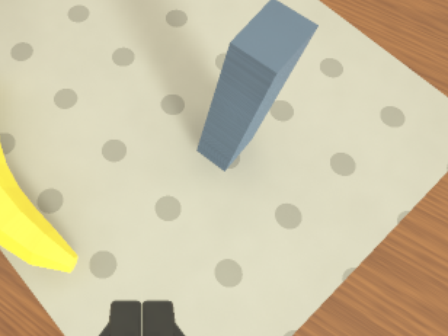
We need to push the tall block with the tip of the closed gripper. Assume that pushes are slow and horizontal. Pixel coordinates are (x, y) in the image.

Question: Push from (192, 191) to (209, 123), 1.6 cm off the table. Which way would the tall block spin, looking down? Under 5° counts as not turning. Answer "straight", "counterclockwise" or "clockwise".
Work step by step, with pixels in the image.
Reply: In the image, it goes mostly up.
The center of mass is at (243, 102). Projected to the push's height, it's at (229, 133).
The push's line passes left of the center of mass.
Pushing up, left of the center of mass, turns it clockwise.
Answer: clockwise
